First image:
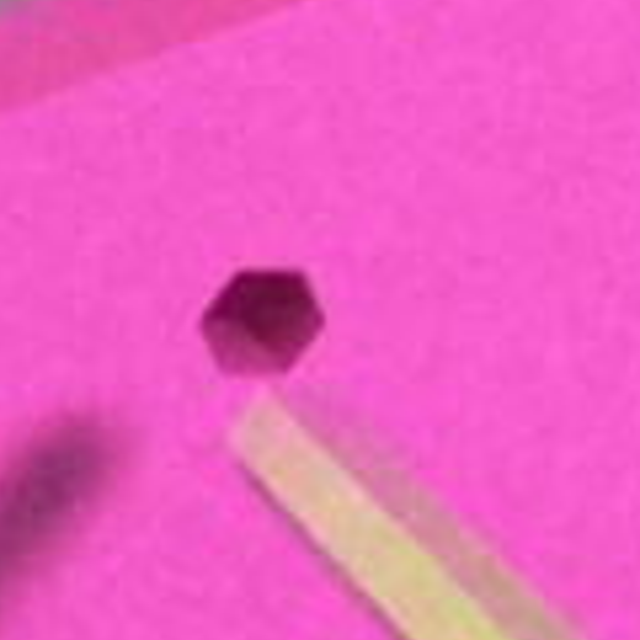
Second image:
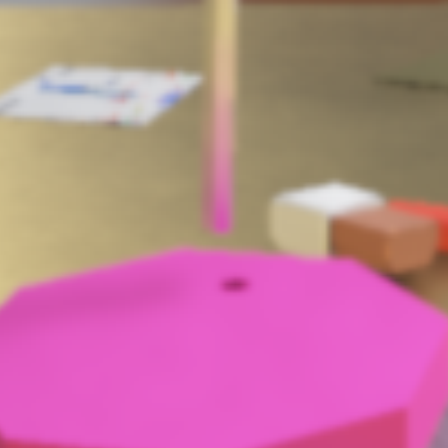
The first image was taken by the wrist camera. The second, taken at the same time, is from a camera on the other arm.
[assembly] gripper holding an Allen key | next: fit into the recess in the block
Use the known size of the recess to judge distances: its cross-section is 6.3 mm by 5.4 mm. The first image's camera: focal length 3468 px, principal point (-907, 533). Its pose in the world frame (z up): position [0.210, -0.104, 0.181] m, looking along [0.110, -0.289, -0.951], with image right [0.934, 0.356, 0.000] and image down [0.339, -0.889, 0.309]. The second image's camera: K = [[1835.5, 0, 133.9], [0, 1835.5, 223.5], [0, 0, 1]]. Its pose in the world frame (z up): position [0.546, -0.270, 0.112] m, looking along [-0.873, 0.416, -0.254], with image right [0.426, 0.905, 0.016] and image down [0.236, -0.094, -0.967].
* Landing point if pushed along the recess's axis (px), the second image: (221, 283)
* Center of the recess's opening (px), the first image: (261, 322)
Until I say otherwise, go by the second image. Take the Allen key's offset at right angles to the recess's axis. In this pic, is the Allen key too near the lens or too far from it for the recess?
Too far
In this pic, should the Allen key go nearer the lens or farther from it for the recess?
Nearer
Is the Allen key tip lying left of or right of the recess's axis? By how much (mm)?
2.3 mm left
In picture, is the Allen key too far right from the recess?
No
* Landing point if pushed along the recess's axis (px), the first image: (210, 340)
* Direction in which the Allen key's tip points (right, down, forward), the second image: [0.01, 0.89, 0.47]
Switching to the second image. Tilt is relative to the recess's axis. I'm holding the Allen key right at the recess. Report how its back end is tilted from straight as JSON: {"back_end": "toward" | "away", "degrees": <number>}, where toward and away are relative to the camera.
{"back_end": "toward", "degrees": 7}
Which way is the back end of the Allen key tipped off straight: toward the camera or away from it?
The back end is tipped toward the camera.
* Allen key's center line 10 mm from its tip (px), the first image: (381, 535)
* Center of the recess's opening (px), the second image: (234, 285)
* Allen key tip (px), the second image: (217, 227)
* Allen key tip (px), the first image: (279, 430)
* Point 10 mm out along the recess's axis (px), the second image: (231, 231)
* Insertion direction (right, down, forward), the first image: [0.00, -0.43, 0.90]
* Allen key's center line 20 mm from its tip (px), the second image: (218, 121)
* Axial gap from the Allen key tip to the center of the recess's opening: 10.6 mm
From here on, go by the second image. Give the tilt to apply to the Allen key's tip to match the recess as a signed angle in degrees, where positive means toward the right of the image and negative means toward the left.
+4°
